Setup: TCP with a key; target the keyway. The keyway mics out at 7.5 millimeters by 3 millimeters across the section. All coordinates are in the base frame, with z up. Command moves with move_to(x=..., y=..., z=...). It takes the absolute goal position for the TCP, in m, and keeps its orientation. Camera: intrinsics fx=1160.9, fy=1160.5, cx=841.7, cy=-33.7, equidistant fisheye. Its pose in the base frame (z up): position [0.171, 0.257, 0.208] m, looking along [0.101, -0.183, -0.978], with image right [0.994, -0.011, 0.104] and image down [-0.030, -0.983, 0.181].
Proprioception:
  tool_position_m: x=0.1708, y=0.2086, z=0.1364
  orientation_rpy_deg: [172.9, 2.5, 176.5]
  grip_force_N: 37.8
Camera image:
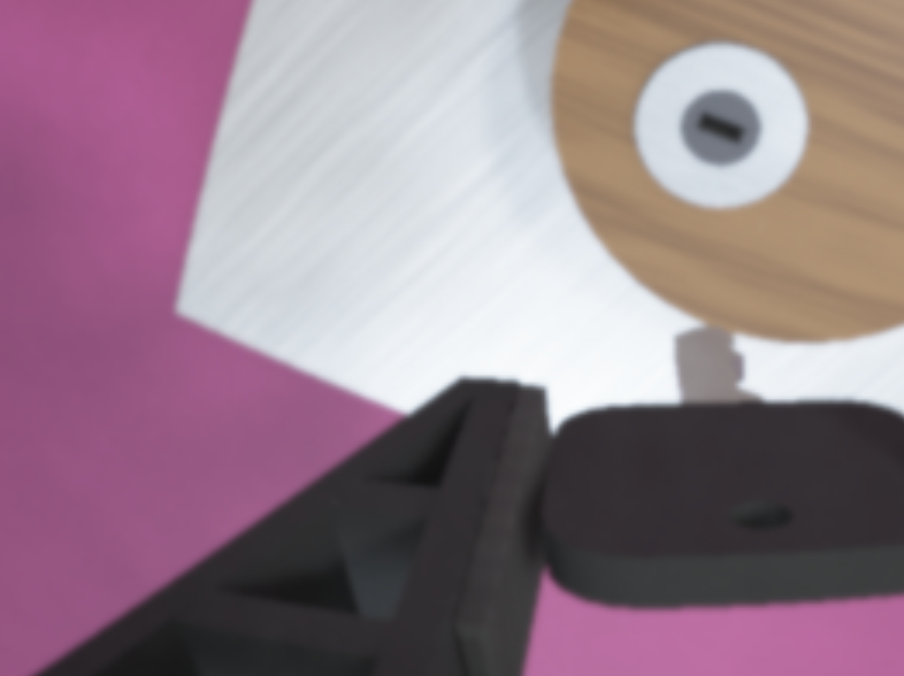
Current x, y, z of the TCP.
x=0.1708, y=0.2086, z=0.1364
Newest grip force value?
37.8 N
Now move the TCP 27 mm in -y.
move_to(x=0.1708, y=0.1816, z=0.1364)
